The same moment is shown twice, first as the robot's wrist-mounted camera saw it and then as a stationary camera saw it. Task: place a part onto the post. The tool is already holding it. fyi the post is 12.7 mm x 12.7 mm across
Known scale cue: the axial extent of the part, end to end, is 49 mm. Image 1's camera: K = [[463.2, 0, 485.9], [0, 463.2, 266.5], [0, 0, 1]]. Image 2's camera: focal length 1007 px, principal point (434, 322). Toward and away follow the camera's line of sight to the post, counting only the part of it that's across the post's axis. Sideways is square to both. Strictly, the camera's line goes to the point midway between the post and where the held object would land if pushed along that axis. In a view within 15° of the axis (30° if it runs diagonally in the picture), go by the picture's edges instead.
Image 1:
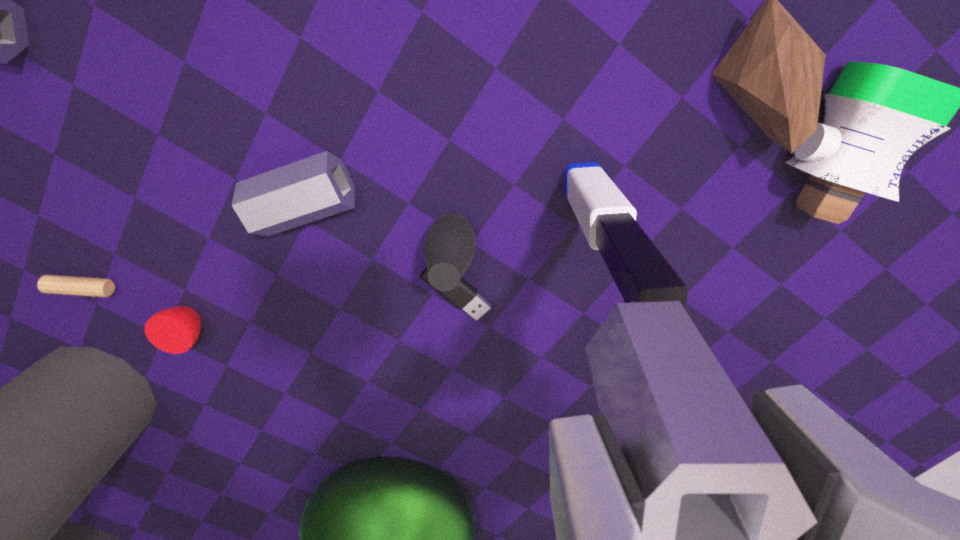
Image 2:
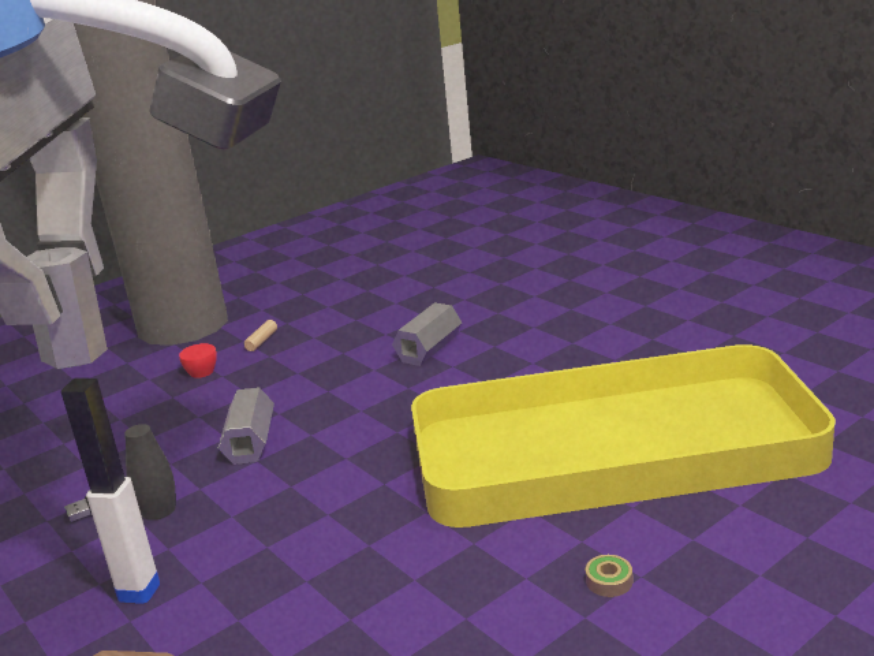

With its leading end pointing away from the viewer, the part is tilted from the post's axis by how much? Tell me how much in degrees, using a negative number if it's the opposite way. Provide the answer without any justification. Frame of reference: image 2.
-1
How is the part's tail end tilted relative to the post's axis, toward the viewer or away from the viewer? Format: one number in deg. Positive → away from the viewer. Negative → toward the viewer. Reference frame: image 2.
1
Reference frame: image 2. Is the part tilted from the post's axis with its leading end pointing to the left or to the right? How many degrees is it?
3 degrees left
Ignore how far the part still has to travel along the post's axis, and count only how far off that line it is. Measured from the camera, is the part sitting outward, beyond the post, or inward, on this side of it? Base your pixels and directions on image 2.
Outward
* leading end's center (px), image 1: (643, 345)
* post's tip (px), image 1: (662, 308)
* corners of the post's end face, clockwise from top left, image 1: (640, 289), (688, 286), (683, 326), (636, 328)
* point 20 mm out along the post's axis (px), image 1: (690, 353)
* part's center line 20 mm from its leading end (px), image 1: (666, 398)
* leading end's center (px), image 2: (74, 355)
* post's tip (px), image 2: (79, 384)
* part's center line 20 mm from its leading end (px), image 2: (65, 316)
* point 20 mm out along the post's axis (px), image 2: (67, 346)
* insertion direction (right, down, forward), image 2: [0.10, 0.90, 0.43]
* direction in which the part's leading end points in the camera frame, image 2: [0.06, 0.92, 0.39]
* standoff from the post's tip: 11 mm
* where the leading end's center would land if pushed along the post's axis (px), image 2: (80, 376)
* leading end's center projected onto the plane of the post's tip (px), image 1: (632, 321)
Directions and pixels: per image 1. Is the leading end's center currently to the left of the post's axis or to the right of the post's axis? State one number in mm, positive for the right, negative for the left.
-9
